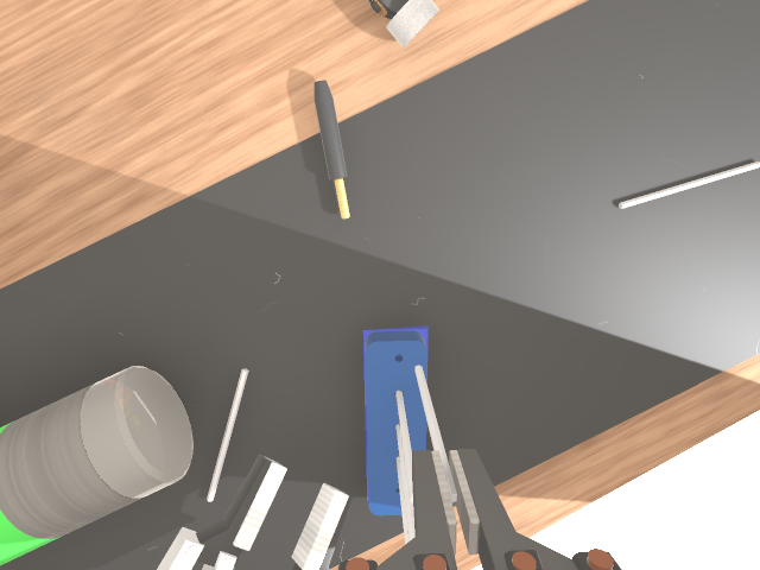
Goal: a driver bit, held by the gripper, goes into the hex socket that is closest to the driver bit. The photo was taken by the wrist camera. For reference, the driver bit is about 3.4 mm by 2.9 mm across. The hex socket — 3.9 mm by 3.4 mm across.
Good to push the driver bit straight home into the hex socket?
No. Move the driver bit 7.5 mm left and 5.9 mm farther from the camera. Then push it straight in.
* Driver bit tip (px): [418, 368]
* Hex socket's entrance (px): [399, 358]
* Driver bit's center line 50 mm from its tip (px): [436, 439]
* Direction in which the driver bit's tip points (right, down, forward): [-0.02, -0.27, 0.96]
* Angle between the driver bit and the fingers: 0°
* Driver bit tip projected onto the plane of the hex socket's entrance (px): [412, 344]
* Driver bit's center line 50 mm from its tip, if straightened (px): [436, 439]
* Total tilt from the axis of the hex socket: 0°
